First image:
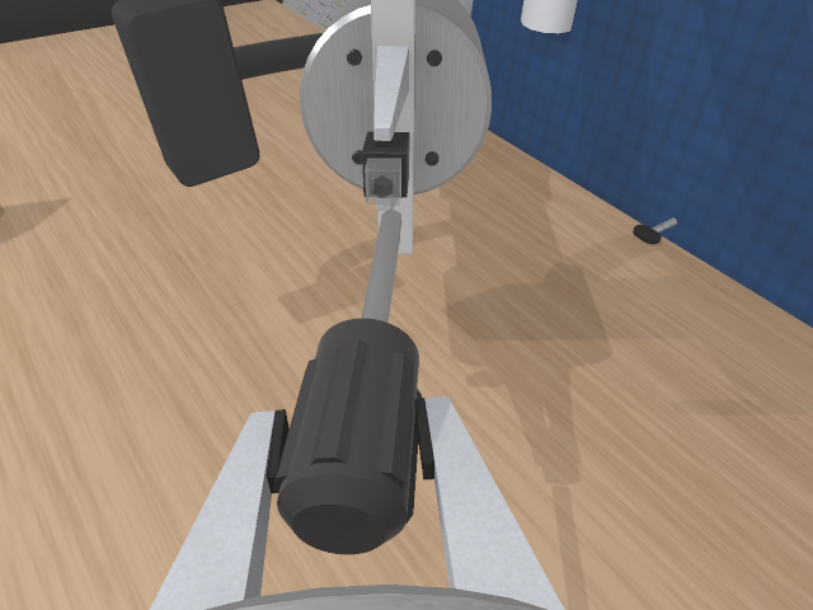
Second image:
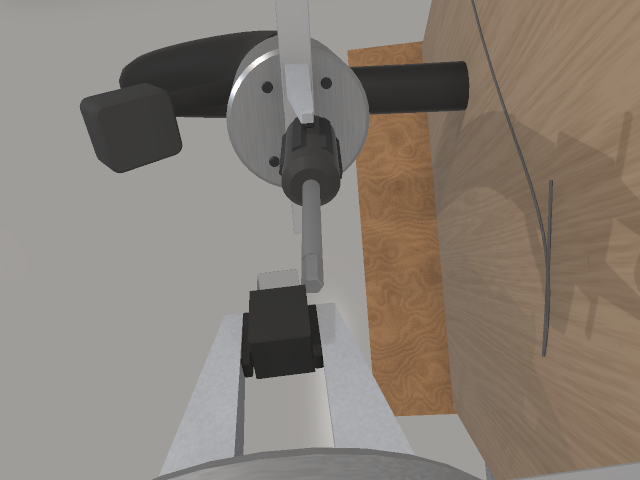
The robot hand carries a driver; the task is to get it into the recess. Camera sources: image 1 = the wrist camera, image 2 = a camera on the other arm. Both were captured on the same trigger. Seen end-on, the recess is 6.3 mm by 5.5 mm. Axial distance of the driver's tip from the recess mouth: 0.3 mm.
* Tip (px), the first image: (392, 217)
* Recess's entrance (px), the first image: (382, 188)
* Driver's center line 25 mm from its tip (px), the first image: (382, 274)
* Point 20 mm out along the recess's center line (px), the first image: (375, 224)
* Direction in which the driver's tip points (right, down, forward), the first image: [0.07, -0.64, 0.77]
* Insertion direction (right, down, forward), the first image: [0.04, -0.57, 0.82]
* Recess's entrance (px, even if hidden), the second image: (279, 283)
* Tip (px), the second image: (312, 286)
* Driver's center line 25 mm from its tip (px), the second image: (311, 229)
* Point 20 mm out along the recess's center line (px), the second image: (277, 238)
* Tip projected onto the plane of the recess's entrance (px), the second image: (312, 287)
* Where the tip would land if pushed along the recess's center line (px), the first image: (392, 216)
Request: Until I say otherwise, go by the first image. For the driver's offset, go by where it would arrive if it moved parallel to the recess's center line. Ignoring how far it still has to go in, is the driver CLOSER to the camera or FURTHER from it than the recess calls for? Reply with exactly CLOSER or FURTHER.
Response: FURTHER
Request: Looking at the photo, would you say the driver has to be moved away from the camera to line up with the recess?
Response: No
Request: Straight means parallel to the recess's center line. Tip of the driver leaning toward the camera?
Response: Yes
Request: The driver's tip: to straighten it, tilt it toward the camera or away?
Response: Away, by 5°.
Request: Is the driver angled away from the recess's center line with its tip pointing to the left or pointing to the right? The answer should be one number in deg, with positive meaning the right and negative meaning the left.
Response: +1
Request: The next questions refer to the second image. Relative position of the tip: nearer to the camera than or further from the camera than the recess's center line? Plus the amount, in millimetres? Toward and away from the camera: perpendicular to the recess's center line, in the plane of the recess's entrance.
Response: Further, 2.2 mm
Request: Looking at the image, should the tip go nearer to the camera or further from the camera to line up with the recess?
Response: Nearer
